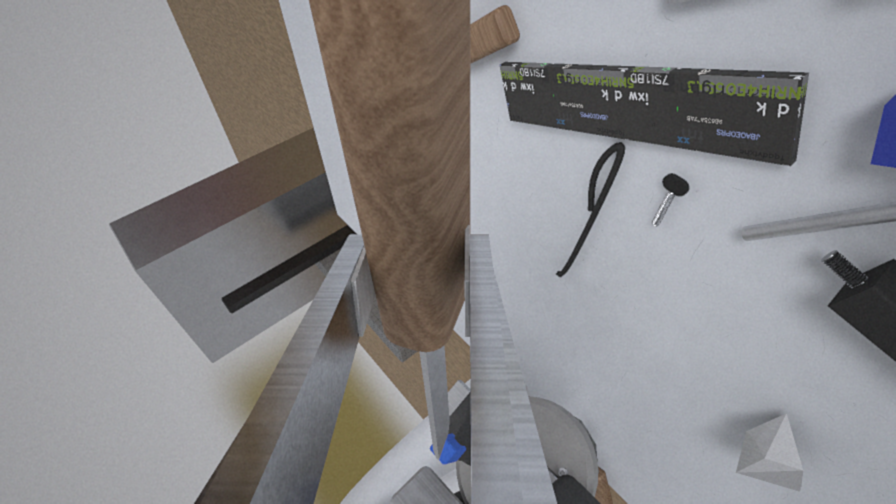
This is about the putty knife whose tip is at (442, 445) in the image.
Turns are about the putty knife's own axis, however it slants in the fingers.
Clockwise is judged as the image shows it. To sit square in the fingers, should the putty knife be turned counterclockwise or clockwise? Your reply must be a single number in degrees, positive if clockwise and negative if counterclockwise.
-17
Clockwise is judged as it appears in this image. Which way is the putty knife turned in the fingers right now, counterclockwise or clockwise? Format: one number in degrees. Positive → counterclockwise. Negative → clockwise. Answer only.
-17
